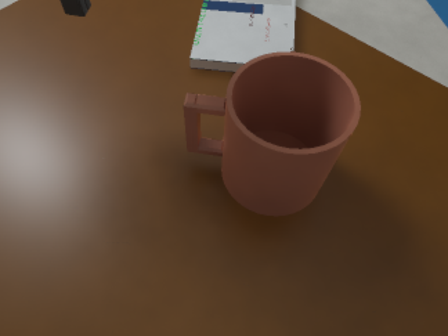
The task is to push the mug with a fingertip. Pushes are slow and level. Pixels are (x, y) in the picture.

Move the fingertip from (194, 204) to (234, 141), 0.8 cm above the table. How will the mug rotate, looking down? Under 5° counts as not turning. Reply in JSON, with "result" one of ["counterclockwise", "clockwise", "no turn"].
{"result": "clockwise"}
